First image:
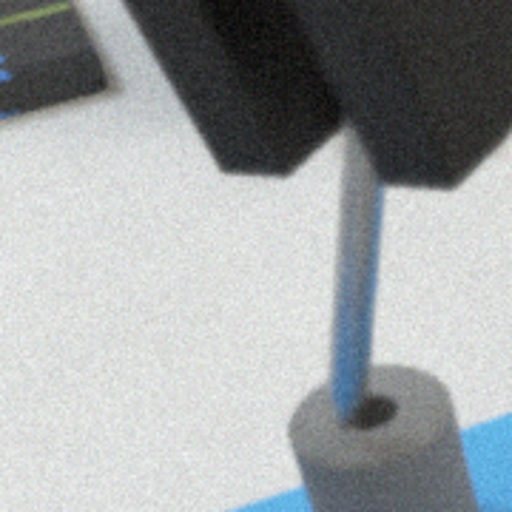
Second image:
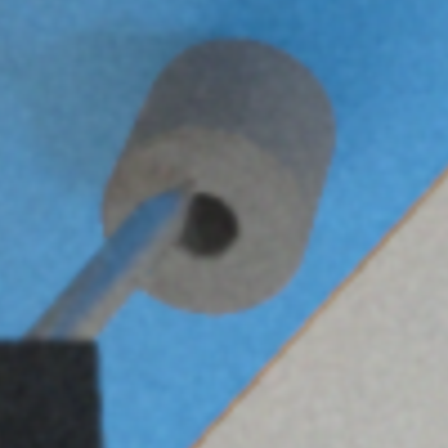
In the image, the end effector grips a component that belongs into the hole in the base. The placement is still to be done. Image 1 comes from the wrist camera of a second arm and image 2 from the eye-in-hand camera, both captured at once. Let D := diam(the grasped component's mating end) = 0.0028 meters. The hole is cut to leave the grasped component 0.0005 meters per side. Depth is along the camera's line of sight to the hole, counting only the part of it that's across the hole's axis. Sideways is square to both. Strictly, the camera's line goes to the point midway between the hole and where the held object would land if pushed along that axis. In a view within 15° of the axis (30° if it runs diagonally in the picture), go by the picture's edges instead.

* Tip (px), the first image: (344, 430)
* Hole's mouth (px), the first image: (368, 411)
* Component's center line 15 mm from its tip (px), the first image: (357, 263)
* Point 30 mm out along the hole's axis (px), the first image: (263, 38)
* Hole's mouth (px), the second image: (202, 226)
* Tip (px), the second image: (192, 182)
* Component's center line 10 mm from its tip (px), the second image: (108, 279)
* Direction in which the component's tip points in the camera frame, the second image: [0.43, -0.47, 0.77]
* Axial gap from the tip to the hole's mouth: 0.8 mm
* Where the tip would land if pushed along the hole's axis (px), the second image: (194, 175)
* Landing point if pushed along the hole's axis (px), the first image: (347, 438)
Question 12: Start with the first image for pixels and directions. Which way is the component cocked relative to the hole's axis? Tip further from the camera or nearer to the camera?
Further
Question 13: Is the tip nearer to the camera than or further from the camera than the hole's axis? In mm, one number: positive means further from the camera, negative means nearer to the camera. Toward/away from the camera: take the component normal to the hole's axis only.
-2.4
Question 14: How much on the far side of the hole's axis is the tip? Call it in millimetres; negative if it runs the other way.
-2.4
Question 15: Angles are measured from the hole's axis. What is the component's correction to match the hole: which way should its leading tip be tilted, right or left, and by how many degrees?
Right, 14 degrees
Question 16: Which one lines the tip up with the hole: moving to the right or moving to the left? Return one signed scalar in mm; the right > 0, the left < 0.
1.9
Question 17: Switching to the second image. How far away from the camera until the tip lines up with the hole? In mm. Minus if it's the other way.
2.7
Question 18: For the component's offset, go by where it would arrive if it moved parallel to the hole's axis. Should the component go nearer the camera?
No
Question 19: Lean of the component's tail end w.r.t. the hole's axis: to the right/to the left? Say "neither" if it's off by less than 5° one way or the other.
Left
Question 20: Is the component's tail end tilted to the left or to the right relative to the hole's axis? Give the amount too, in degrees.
13° left
